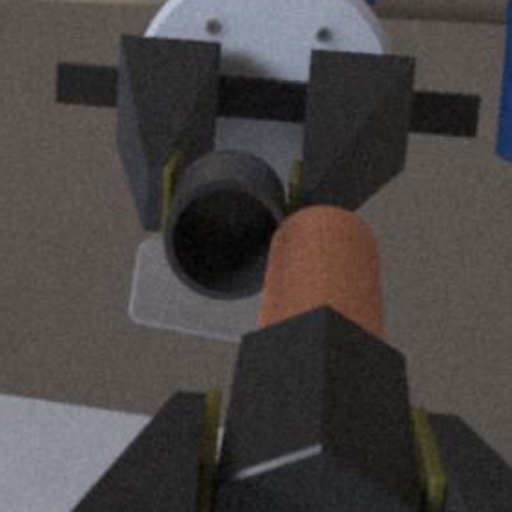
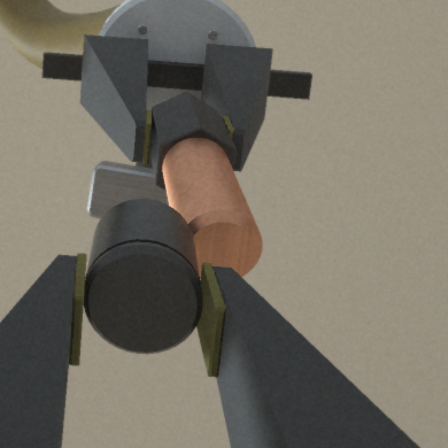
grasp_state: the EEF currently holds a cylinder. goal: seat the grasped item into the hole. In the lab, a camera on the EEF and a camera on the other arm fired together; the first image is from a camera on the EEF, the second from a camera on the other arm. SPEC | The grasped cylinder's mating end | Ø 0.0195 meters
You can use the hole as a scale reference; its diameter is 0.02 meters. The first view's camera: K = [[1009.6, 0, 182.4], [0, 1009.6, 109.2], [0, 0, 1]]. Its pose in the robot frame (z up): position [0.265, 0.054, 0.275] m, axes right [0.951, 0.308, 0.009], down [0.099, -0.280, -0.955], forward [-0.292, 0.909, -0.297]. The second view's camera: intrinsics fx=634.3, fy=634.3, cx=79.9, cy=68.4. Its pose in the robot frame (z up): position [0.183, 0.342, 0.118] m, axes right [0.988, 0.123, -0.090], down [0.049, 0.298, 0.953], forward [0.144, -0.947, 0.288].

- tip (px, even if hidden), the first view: [324, 251]
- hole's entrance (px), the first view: [226, 241]
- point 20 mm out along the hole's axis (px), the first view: [222, 282]
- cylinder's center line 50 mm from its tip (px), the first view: [317, 411]
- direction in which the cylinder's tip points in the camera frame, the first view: [0.15, -0.30, 0.94]
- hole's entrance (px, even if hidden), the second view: [143, 246]
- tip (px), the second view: [221, 251]
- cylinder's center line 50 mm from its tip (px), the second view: [192, 158]
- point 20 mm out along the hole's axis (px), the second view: [143, 210]
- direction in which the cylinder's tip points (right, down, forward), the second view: [-0.04, 0.29, -0.96]
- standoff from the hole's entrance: 1 mm
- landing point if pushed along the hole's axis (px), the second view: [222, 254]
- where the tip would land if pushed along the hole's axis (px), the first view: [324, 249]
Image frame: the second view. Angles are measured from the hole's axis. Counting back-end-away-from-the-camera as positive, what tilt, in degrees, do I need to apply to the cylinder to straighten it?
7 degrees
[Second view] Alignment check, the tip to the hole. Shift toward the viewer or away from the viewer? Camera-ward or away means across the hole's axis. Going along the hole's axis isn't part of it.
toward
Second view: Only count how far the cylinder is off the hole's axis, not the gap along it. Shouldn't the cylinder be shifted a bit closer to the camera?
Yes
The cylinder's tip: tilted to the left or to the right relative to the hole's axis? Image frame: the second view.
right
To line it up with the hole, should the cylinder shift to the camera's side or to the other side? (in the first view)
the camera's side
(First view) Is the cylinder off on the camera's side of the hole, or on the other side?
the other side
